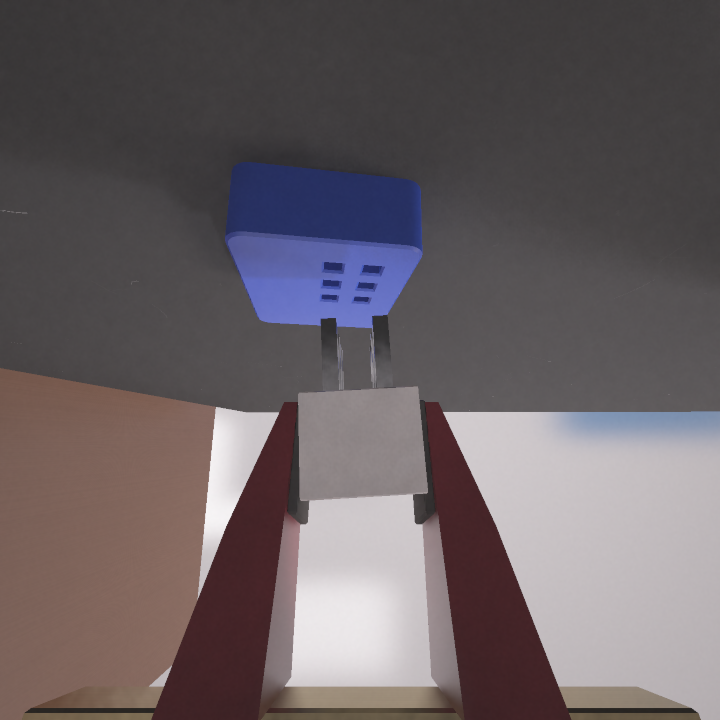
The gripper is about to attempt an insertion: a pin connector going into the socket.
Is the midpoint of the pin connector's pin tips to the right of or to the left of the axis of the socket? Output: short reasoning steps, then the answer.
Leading end at (355, 335), socket at (348, 285)
Gap along the axis ≈ 23.6 mm
Pushed straight in, it lands at (356, 255)
Its miss has a component of 7.1 px right
Scale that way ≈ 3.22 px/mm
Offset = 7.1 / 3.22 = 2.2 mm
Answer: Right

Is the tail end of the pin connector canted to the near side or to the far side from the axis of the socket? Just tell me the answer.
Near side

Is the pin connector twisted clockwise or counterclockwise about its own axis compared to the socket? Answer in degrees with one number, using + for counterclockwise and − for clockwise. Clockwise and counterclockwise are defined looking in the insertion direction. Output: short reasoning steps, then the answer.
Across its leading end, its midline runs from (326, 337) to (384, 333)
Matched to the socket, that would run from (326, 335) to (383, 335)
So it's rolled about 8° counterclockwise
Answer: +8

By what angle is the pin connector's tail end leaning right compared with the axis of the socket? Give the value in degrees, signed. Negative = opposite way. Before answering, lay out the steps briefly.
Leading end at (355, 335)
30 mm back along its center line: (361, 449)
If it were straight, that would be at (353, 449)
The difference has a component of 8.0 px right
At about 3.98 px/mm, that's 8.0 / 3.98 = 2.0 mm
Its tail end leans asin(2.0 / 30) = 4° that way, so its leading end points left
Answer: +4

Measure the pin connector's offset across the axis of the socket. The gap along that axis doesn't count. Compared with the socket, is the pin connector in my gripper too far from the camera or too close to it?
It's too close to the camera.

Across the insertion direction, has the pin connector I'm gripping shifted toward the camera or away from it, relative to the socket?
It has shifted toward the camera.
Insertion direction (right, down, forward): [0.01, -0.98, 0.21]
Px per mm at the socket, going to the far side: 1.3
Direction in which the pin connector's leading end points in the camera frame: [-0.06, -0.97, 0.23]
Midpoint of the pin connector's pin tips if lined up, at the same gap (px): (347, 353)
